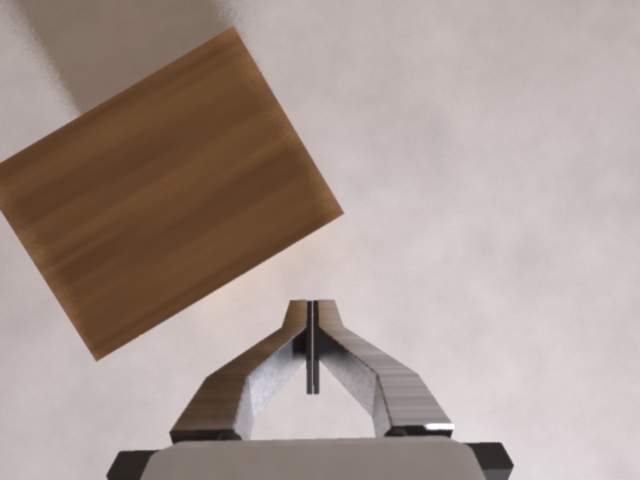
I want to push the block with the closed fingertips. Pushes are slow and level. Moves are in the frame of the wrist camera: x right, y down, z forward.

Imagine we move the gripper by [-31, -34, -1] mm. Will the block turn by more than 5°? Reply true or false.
false

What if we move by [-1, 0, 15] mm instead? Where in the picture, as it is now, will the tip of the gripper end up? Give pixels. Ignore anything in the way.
[310, 307]

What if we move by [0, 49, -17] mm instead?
[311, 471]
